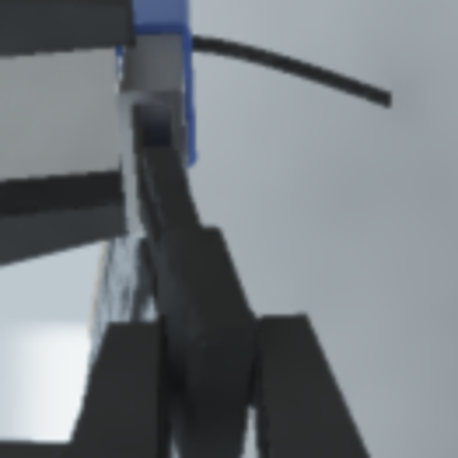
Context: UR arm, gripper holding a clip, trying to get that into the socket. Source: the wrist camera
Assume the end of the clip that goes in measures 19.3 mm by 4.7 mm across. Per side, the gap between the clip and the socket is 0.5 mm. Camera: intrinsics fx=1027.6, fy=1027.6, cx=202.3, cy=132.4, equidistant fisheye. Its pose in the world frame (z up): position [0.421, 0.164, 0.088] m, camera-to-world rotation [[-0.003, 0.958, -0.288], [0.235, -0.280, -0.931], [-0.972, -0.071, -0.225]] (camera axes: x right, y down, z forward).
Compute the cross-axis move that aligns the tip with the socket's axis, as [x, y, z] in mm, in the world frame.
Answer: [-0.8, 0.7, 0.5]

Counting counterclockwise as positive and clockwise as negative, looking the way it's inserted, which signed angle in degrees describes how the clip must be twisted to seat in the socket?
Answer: 5°

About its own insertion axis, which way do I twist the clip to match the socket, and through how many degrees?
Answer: Counterclockwise, through 5 degrees.

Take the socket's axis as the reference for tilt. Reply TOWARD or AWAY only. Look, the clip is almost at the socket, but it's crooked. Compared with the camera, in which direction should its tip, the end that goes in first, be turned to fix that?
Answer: AWAY

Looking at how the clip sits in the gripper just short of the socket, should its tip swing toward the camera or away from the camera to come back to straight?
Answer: Its tip should swing 6° away from the camera.

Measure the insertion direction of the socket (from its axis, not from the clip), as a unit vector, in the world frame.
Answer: [-0.69, -0.71, -0.14]

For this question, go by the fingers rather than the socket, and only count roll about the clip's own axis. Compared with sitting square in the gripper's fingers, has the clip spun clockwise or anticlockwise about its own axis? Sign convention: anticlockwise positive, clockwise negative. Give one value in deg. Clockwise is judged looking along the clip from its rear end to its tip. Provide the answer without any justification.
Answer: -6

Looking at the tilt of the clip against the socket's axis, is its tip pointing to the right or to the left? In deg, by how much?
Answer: 11° left

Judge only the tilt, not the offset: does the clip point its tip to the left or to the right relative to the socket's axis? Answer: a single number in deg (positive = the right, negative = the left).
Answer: -11

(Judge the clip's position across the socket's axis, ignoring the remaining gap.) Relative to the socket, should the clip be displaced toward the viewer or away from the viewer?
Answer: Toward the viewer

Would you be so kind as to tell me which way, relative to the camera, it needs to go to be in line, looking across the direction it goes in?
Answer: Toward the camera

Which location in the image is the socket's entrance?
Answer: (154, 165)

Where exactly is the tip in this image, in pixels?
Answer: (156, 198)

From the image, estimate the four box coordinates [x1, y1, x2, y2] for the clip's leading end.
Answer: [137, 145, 175, 248]

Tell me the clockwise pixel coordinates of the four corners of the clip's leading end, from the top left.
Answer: (141, 147), (175, 145), (169, 245), (137, 248)

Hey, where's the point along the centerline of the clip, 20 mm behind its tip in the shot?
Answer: (184, 292)

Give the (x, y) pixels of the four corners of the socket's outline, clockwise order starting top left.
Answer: (129, 103), (170, 101), (177, 223), (139, 225)

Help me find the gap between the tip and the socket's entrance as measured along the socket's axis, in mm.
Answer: 7.5

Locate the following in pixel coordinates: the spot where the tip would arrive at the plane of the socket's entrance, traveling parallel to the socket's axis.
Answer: (156, 172)

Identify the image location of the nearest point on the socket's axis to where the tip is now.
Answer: (153, 191)

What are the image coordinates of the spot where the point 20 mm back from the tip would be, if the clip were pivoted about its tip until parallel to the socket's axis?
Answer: (153, 281)

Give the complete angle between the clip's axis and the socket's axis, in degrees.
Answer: 13
